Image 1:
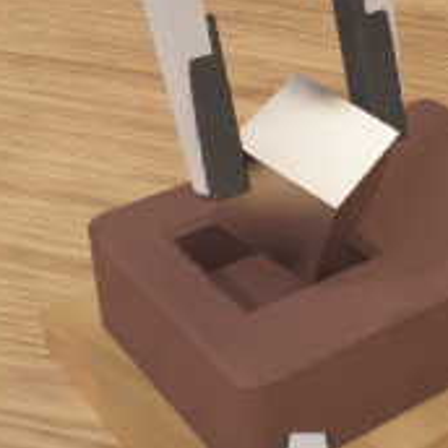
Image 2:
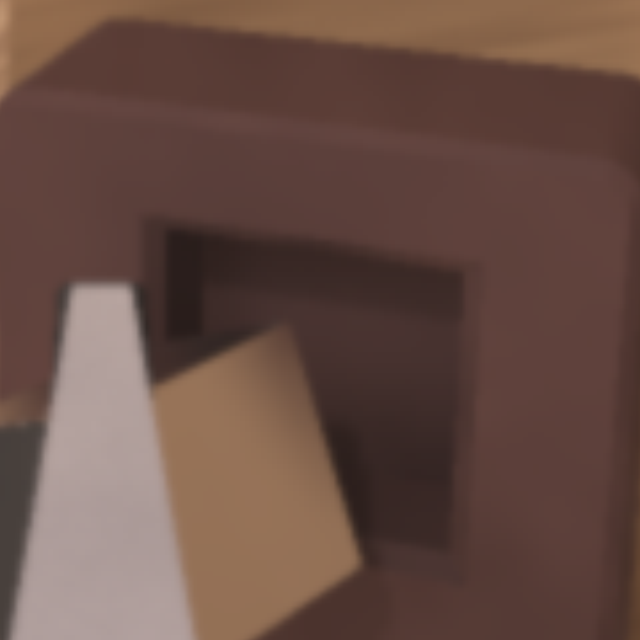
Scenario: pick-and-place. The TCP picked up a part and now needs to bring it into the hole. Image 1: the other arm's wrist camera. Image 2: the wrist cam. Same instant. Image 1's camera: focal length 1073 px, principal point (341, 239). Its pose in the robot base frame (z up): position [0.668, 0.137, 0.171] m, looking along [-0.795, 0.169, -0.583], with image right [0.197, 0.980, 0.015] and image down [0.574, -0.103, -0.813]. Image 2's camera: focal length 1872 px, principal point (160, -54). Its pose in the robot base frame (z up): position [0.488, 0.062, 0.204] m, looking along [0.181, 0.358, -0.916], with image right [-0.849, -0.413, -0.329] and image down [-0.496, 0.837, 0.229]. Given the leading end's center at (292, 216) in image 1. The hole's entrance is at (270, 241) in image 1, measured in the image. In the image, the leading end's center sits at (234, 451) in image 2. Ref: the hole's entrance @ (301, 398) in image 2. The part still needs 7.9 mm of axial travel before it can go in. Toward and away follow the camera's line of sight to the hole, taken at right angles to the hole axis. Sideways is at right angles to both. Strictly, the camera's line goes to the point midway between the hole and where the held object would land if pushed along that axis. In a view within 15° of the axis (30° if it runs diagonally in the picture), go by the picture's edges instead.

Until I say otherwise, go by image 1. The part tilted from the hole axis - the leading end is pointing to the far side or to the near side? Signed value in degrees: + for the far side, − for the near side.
19

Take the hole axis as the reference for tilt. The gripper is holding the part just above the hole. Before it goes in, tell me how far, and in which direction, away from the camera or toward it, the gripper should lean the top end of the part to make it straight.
19 degrees, away from the camera

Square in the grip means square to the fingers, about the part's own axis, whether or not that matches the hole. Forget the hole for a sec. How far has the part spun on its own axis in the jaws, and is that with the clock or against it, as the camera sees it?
26 degrees against the clock

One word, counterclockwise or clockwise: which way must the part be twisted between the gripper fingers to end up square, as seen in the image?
clockwise

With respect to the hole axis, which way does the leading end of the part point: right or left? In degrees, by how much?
10° left

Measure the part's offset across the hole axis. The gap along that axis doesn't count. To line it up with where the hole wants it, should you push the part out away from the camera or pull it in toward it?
Push out

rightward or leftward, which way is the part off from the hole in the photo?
rightward

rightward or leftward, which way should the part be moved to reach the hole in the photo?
leftward

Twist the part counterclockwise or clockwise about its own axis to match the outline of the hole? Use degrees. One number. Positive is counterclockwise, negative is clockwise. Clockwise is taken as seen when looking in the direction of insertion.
-24
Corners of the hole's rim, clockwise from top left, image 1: (171, 232), (289, 187), (372, 251), (248, 305)
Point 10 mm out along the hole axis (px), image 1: (269, 201)
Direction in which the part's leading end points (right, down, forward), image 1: [-0.21, 0.57, 0.80]
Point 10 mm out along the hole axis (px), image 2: (274, 446)
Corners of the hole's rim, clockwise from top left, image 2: (159, 235), (461, 279), (445, 563), (156, 506)
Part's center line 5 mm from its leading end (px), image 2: (201, 470)
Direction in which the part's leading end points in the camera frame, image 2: [0.66, -0.15, 0.74]
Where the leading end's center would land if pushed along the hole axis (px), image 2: (257, 413)
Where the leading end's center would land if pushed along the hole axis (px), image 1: (292, 248)

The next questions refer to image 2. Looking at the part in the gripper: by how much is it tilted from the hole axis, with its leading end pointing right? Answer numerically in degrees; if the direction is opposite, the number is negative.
20

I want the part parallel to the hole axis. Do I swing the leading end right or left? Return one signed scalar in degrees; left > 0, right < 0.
20
